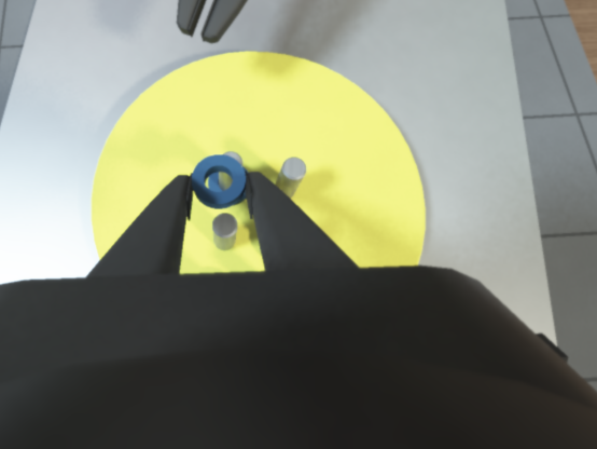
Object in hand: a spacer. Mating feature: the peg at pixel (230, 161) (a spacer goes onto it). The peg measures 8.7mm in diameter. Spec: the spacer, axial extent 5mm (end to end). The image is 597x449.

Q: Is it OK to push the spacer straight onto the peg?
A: Not yet. Tilt the spacer's top 3° right and 5° to the near side, pivoting on its leading end. Move the spacer 4 mm right and 11 mm to the far side. Then slide it straight on.
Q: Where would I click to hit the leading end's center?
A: [219, 184]
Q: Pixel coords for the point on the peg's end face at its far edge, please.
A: [230, 152]
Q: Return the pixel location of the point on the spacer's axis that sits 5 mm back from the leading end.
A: [218, 178]
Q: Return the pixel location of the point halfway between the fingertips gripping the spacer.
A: [218, 182]
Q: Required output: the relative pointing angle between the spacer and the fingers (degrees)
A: 42°
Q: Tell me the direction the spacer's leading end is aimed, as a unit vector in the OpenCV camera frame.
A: [0.06, 0.43, 0.90]
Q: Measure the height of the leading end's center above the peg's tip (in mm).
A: 7 mm
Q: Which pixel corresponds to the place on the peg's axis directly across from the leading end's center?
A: [230, 155]
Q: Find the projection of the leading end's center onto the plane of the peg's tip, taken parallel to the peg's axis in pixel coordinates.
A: [219, 190]
